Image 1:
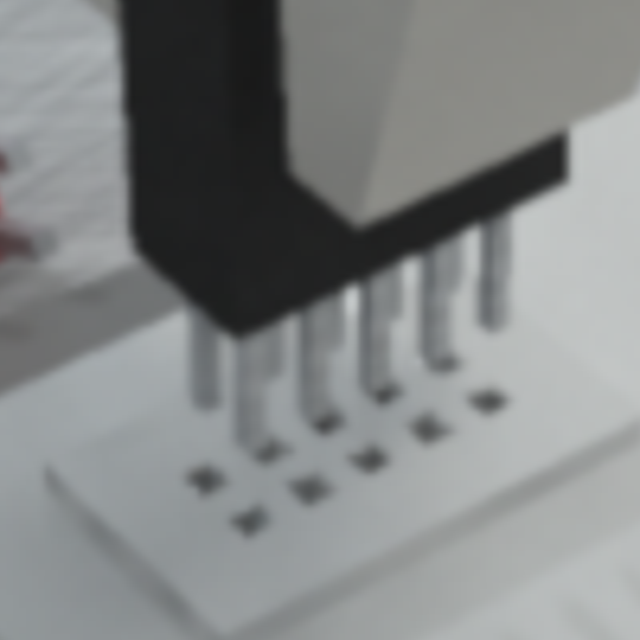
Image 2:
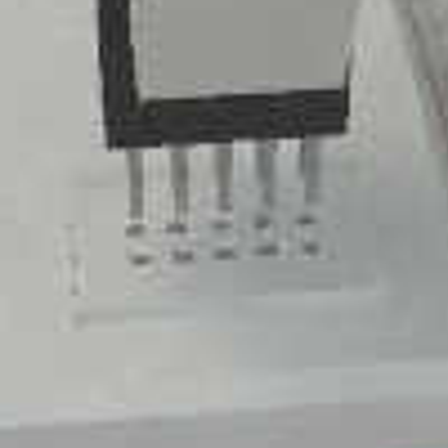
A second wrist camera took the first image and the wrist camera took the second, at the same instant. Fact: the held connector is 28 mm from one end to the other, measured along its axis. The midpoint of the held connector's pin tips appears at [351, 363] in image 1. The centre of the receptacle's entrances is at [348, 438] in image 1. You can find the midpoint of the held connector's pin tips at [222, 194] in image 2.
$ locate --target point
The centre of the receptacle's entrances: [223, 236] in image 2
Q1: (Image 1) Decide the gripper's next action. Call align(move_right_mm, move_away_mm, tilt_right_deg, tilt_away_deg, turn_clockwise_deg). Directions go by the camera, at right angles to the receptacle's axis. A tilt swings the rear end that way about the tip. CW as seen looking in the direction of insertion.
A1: align(-0.1, 0.0, 0, 0, 0)
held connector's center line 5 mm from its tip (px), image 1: [351, 280]
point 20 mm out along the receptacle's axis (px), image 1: [349, 95]
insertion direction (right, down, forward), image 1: [0.00, 0.72, 0.70]
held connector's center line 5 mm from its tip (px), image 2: [222, 146]
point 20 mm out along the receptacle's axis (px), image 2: [223, 40]
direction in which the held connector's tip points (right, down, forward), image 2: [0.00, 0.72, 0.70]
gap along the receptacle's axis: 4.6 mm
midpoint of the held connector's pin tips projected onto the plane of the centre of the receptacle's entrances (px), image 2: [222, 236]
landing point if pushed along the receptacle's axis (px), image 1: [351, 437]
